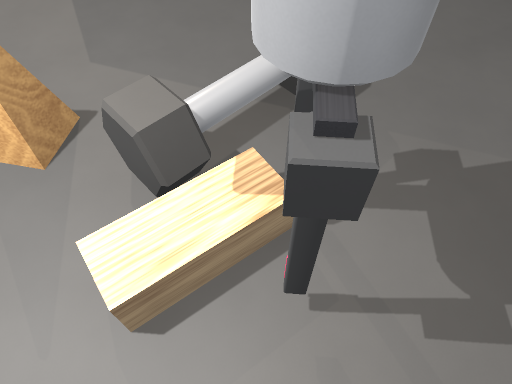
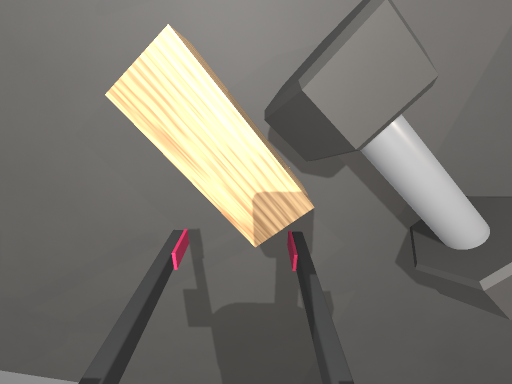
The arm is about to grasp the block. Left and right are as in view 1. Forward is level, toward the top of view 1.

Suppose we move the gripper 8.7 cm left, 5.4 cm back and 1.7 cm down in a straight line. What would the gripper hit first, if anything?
The block
